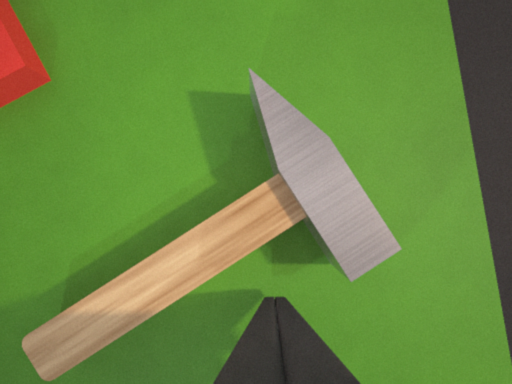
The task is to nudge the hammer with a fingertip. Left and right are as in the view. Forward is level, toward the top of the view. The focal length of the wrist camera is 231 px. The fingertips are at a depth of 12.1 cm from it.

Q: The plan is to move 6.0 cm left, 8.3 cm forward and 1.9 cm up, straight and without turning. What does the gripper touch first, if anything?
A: The hammer
